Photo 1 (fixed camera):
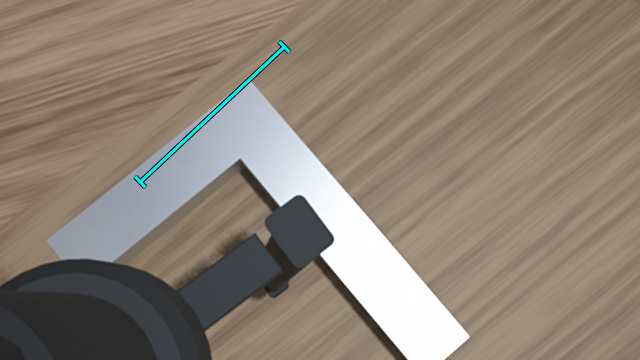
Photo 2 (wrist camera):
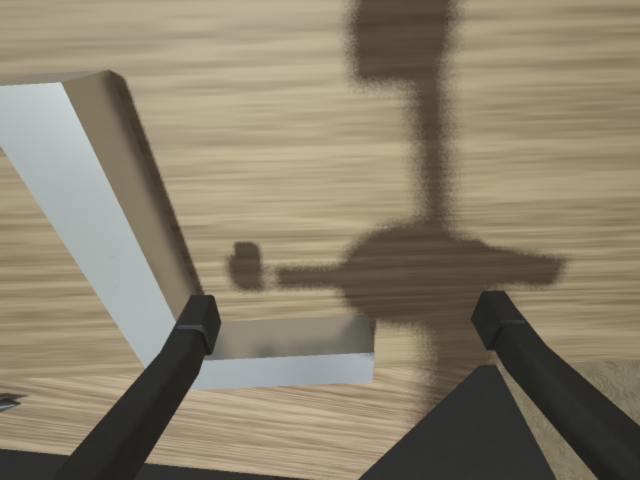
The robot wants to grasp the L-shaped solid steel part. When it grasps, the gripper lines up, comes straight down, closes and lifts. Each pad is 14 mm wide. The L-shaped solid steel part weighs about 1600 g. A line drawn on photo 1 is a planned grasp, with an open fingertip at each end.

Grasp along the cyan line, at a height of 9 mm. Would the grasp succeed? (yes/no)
no
